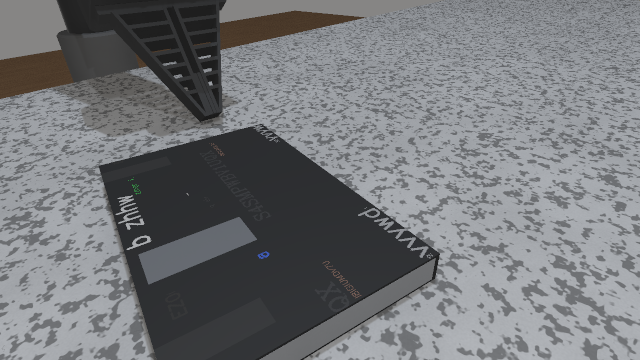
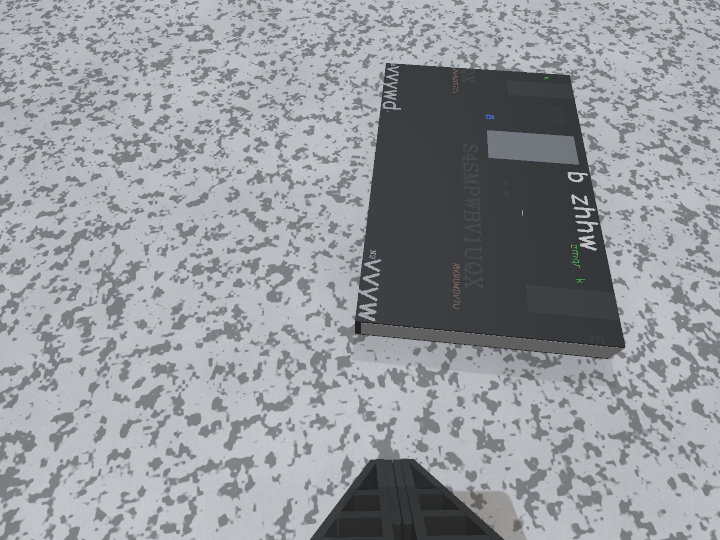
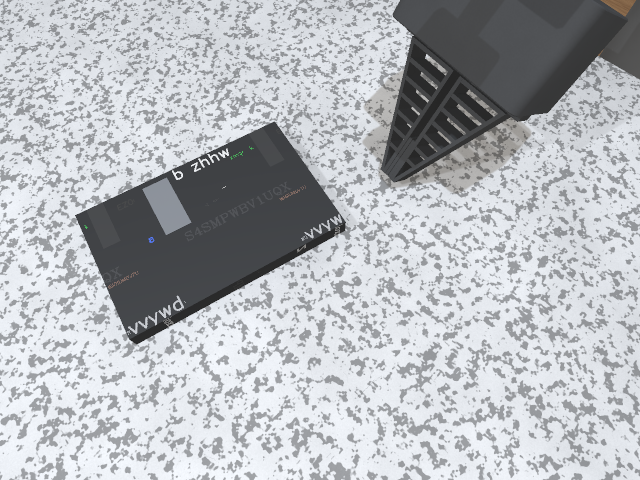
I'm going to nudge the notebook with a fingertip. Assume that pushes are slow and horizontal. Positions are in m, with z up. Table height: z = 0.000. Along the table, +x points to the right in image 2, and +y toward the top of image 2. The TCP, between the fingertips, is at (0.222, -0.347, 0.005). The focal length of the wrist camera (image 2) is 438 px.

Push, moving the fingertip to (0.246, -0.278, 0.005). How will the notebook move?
It slides along with almost no turn.

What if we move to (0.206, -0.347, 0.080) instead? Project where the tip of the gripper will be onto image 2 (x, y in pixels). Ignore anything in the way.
(323, 444)

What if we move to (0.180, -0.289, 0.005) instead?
(274, 309)

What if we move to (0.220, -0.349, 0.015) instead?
(385, 484)

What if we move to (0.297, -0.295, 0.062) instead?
(689, 238)
